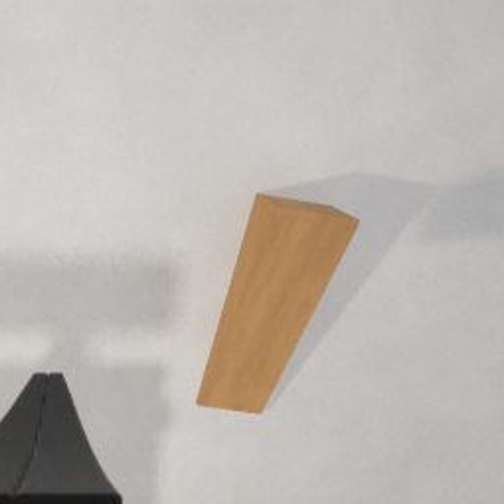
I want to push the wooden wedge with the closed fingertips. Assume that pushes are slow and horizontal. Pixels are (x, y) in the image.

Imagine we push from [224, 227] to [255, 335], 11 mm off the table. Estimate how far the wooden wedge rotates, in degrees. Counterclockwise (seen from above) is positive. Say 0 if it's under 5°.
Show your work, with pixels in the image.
In the image, it goes mostly down.
The center of mass is at [272, 292]. Projected to the push's height, it's at [275, 295].
The push's line passes left of the center of mass.
Pushing down, left of the center of mass, turns it counterclockwise.
Answer: 12
